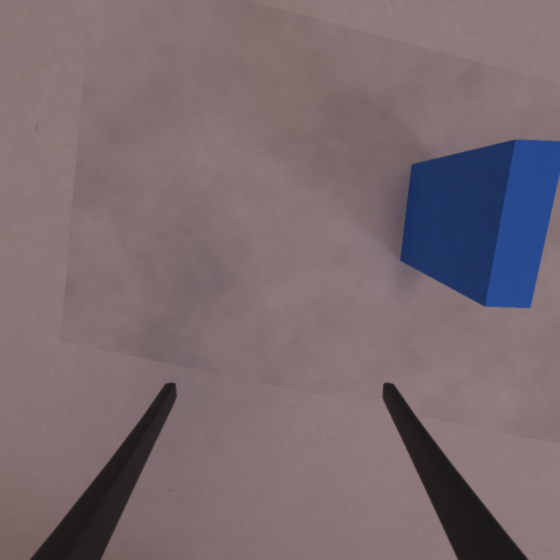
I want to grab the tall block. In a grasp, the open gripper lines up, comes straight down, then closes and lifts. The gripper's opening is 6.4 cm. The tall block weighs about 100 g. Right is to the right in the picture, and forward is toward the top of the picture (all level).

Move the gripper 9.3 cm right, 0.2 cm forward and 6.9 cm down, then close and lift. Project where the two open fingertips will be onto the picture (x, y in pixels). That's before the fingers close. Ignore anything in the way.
(400, 311) and (528, 311)

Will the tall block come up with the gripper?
No
